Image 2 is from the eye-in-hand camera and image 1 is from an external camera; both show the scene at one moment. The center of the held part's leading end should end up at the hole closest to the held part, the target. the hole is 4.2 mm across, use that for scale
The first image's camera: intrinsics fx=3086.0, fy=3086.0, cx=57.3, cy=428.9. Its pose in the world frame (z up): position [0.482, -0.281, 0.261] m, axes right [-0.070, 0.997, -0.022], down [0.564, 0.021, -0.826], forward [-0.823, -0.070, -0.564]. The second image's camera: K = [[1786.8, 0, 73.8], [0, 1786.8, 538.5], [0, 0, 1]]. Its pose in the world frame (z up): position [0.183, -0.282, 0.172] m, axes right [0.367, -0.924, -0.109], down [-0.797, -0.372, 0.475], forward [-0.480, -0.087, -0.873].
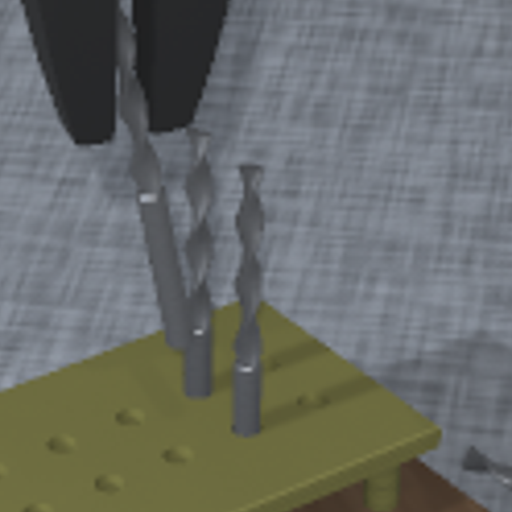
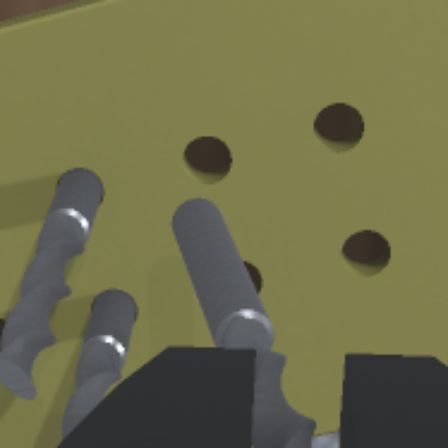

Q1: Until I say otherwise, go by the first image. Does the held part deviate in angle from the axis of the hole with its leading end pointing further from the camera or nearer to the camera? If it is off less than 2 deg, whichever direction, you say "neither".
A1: further

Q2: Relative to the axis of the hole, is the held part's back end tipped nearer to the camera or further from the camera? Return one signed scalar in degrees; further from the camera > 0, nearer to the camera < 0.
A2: -4

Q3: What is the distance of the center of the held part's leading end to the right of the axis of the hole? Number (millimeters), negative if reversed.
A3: +0.3

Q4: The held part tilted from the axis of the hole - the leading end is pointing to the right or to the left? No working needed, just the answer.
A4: right

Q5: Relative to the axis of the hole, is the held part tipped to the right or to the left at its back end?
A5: left

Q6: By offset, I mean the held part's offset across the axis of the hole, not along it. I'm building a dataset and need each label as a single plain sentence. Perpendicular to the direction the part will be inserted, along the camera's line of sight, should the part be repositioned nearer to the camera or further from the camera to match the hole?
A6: It should be repositioned further from the camera.

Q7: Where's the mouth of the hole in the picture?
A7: (178,455)

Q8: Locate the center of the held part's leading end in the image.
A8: (181,342)

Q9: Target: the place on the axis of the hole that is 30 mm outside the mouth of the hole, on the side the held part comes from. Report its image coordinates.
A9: (178,265)

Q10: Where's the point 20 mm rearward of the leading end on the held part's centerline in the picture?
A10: (155,218)

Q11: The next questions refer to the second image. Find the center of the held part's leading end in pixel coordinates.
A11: (196,221)

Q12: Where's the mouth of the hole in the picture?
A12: (207,160)

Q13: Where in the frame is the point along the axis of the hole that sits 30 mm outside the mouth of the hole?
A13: (188,283)

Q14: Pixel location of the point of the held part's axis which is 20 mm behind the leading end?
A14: (235,315)

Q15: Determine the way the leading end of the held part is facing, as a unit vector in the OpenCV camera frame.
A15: [-0.07, -0.47, 0.88]

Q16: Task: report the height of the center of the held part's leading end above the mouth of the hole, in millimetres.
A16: 18.6

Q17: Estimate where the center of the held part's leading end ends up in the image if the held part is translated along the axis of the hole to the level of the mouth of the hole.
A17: (207,150)

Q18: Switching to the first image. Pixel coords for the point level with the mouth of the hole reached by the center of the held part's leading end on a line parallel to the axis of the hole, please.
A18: (181,458)

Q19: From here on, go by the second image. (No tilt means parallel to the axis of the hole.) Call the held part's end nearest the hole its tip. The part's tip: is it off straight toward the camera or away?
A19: Away, by 2°.
